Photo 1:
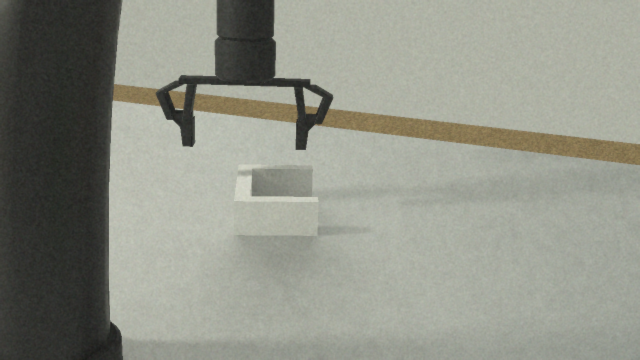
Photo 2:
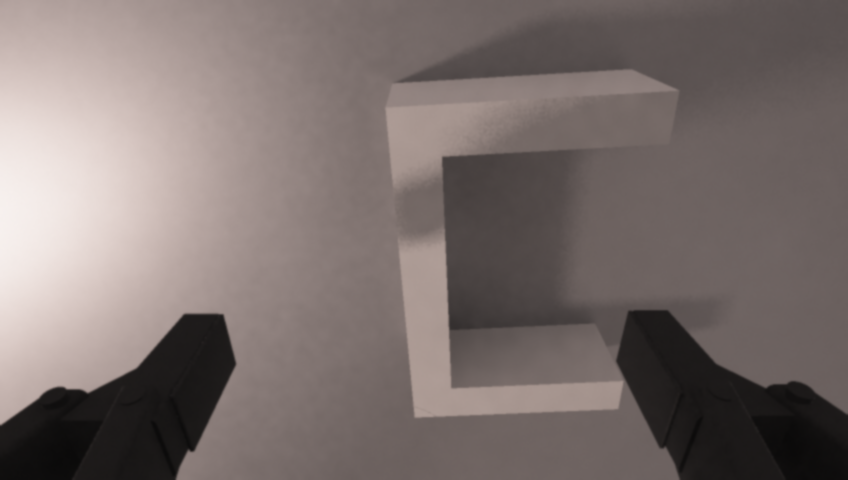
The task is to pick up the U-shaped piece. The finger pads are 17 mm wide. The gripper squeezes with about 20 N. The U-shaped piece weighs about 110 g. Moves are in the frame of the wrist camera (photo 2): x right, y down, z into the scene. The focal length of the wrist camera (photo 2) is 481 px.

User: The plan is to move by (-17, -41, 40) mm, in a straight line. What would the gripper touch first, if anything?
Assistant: Nothing

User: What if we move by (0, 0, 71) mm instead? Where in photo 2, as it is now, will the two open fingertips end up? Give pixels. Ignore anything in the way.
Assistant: (301, 302) and (549, 301)

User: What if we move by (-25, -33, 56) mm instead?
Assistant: (223, 220) and (491, 217)
